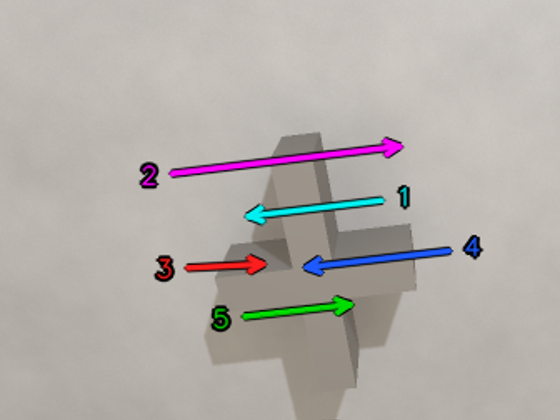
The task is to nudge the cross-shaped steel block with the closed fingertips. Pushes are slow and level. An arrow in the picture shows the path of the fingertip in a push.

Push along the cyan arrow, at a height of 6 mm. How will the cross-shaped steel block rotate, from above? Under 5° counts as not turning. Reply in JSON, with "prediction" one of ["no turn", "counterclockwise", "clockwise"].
{"prediction": "counterclockwise"}
